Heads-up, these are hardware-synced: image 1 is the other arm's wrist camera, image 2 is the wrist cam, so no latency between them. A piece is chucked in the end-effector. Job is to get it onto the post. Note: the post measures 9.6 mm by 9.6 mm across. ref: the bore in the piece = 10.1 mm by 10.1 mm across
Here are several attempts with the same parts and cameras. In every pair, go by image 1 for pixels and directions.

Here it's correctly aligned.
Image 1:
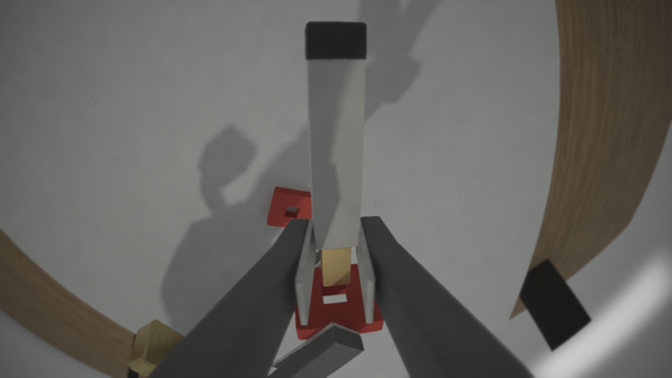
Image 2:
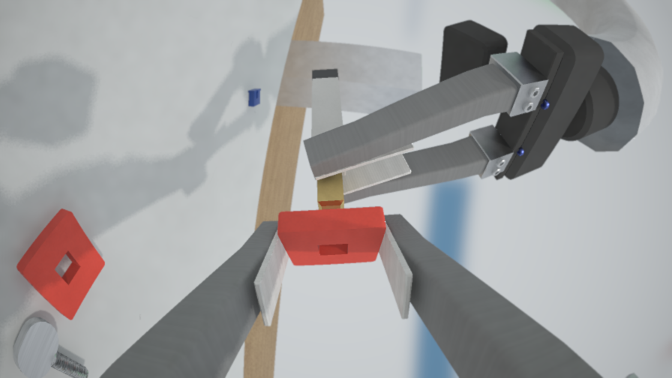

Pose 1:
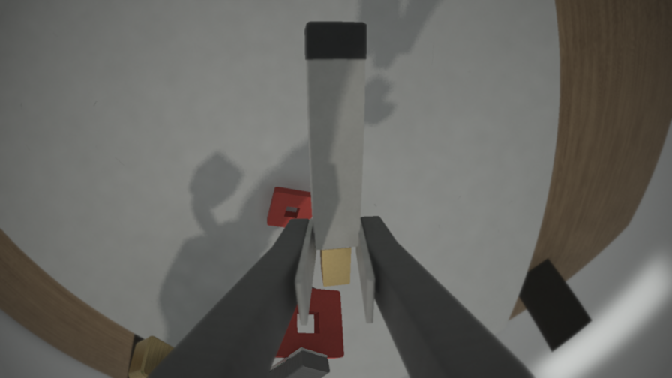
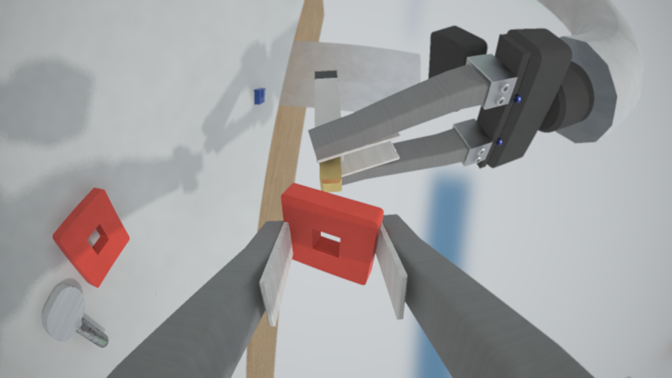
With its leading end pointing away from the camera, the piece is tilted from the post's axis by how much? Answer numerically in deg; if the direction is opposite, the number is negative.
-25.8

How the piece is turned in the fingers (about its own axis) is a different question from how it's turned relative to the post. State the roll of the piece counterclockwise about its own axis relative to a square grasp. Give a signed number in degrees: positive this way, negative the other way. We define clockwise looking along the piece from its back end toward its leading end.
-5.0

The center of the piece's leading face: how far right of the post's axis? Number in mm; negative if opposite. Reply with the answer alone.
-11.8

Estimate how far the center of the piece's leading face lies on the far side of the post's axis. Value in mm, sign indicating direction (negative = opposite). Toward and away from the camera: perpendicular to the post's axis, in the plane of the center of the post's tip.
-0.9

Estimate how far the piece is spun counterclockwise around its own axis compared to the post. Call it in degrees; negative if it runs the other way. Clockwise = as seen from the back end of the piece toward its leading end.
0.0
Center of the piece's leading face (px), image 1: (308, 321)
